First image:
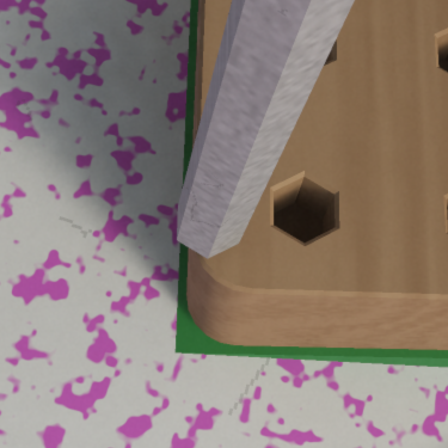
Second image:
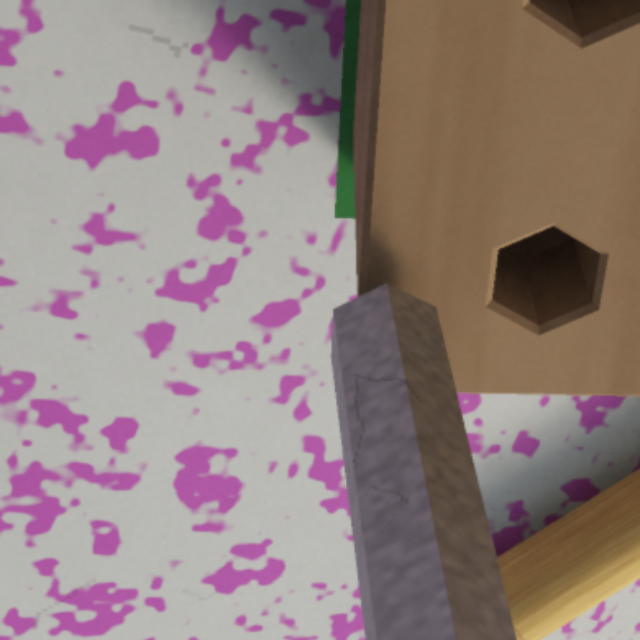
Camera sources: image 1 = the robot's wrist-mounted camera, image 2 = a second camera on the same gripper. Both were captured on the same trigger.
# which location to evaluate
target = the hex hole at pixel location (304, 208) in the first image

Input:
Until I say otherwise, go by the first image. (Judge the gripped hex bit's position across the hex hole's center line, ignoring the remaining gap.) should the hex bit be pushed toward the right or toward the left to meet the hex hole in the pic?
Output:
toward the right
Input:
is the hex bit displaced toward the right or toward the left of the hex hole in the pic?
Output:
toward the left
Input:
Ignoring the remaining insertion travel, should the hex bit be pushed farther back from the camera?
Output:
Yes.
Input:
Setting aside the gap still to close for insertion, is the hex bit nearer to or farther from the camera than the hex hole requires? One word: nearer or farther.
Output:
nearer
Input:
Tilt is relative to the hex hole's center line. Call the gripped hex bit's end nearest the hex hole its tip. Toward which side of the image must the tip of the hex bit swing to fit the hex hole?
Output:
Right
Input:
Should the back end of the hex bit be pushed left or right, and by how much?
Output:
Left, 4.1°
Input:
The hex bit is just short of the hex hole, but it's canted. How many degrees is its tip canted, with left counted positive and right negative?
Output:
+4.1°
